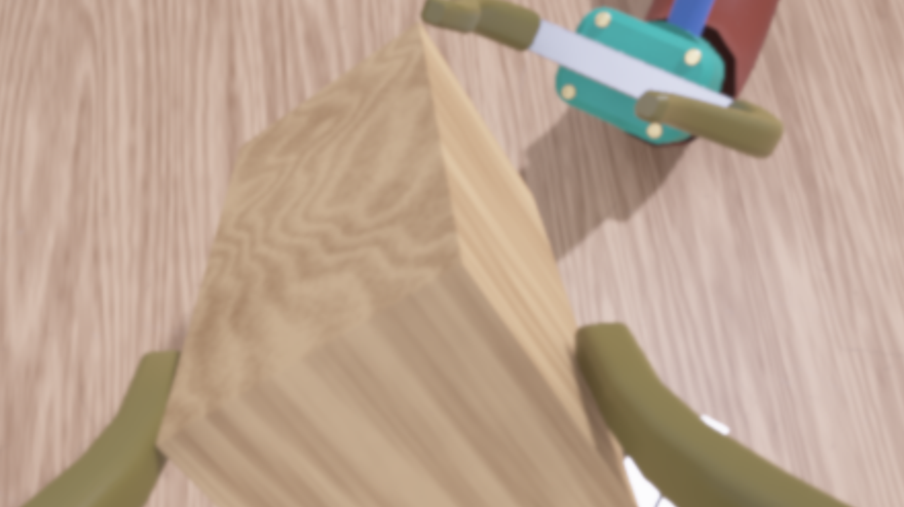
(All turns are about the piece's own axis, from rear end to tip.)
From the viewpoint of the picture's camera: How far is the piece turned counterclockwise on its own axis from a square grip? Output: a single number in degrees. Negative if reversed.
31.0

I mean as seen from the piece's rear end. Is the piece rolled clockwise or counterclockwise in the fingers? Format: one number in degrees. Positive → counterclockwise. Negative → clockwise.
31.0

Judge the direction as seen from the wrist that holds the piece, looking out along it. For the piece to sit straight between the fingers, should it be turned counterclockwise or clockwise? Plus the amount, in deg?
clockwise, 31.0°

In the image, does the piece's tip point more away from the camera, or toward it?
away
